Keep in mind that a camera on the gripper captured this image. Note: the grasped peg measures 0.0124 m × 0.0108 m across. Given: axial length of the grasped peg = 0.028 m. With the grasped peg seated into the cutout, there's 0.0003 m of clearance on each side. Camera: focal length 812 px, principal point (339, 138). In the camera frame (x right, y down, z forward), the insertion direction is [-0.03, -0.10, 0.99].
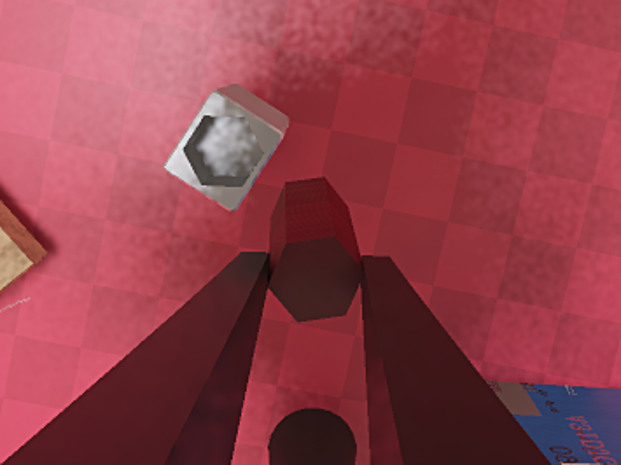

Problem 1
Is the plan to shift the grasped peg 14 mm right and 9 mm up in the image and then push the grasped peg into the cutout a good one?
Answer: No. That move goes the wrong way. Tilt the grasped peg's tail end 2.3° left and 7.1° up in the image, pivoting on its leading end. Roll it 10.5° clockwise, as seen from its tail end. Move the grasped peg 14 mm left and 9 mm up in the image. Then push it straight in.
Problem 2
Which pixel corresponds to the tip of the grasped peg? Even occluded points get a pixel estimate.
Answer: (309, 211)
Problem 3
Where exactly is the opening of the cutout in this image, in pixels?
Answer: (223, 151)
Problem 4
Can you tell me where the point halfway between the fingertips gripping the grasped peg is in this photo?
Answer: (315, 266)
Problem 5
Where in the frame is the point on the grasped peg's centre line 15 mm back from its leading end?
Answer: (312, 244)
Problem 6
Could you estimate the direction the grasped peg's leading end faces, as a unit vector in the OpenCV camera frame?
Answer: [-0.07, -0.22, 0.97]
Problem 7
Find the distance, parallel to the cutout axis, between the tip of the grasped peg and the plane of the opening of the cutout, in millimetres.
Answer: Can't tell exactly from nearly end-on: roughly 0 to 13 mm. A side view would settle it.
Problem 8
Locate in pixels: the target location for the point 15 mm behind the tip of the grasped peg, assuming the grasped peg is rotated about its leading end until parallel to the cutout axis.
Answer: (308, 231)
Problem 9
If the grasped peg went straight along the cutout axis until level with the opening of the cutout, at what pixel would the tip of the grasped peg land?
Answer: (309, 207)
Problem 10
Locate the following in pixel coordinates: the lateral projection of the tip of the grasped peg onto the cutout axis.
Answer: (220, 154)
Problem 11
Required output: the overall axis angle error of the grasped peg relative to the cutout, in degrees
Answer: 7.5
